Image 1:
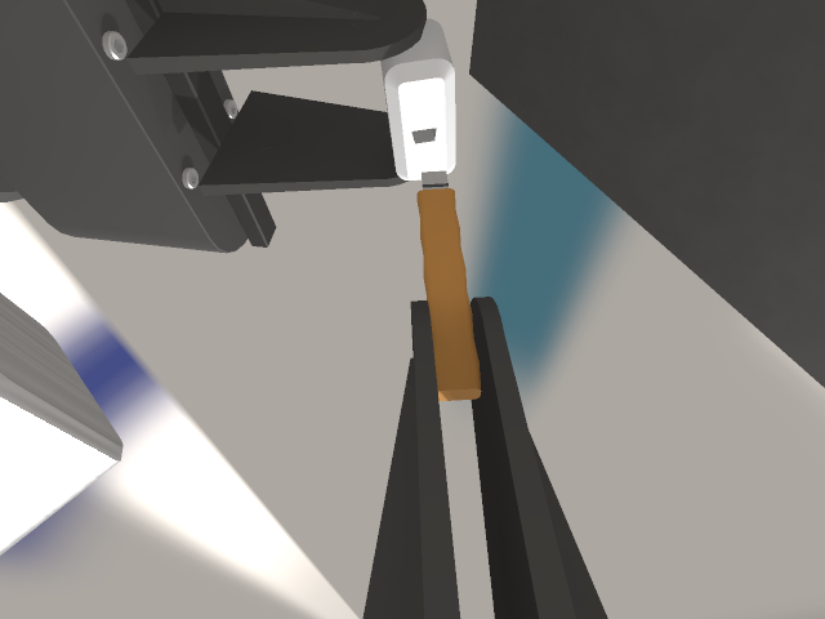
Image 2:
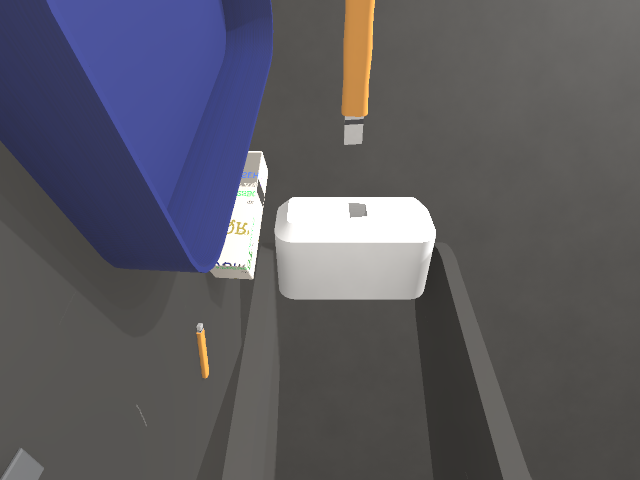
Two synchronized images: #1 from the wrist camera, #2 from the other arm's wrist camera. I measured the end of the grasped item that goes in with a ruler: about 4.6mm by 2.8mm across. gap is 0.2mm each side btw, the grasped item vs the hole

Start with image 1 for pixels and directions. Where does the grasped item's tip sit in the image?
(433, 176)
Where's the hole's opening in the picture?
(424, 136)
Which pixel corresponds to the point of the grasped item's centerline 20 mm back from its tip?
(443, 261)
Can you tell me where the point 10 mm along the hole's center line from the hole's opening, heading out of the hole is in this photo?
(431, 170)
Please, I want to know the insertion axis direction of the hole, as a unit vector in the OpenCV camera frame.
[-0.12, -0.83, 0.55]
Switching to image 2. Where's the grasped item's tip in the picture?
(352, 138)
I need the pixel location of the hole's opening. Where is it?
(357, 209)
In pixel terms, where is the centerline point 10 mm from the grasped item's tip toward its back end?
(356, 74)
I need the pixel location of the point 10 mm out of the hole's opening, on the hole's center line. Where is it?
(361, 158)
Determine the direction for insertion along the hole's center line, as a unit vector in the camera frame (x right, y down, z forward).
[0.00, 0.80, 0.60]
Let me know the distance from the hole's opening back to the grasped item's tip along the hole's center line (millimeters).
13.6
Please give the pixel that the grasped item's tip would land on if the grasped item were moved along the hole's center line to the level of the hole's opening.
(348, 209)
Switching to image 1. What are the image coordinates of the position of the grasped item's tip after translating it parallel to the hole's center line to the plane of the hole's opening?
(423, 129)
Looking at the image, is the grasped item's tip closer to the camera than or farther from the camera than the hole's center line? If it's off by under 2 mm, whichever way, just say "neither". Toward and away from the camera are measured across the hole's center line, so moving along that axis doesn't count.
neither
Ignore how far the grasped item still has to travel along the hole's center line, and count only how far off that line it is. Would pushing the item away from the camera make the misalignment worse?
No
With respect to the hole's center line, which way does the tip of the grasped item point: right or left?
right
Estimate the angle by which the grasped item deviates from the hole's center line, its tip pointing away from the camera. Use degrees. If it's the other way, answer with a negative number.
1.1
